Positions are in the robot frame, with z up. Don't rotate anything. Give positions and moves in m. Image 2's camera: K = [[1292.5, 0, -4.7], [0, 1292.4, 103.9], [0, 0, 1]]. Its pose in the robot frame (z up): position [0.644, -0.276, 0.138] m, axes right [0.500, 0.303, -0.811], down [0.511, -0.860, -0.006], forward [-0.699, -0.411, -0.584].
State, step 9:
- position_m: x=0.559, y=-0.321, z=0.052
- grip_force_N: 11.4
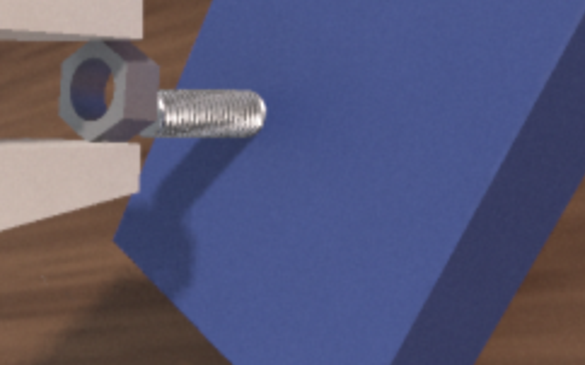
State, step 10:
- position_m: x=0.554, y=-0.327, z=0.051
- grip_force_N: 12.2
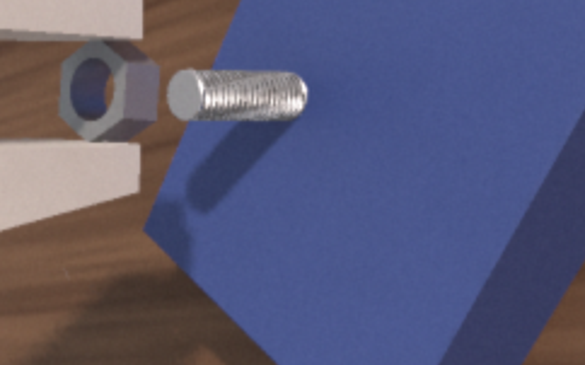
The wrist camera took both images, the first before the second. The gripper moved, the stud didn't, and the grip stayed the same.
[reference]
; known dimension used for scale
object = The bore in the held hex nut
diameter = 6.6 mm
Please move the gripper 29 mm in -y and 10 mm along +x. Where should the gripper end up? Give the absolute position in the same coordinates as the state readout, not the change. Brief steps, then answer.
Now at x=0.554, y=-0.327, z=0.051
Move by x=0.010, y=-0.029, z=0.000
x: 0.554 + 0.010 = 0.564
y: -0.327 - 0.029 = -0.356
z: 0.051 + 0.000 = 0.051
=> x=0.564, y=-0.356, z=0.051

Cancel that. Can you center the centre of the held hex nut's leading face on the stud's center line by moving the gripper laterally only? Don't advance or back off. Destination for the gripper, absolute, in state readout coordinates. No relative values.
x=0.551, y=-0.329, z=0.051

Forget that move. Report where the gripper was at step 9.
x=0.559, y=-0.321, z=0.052
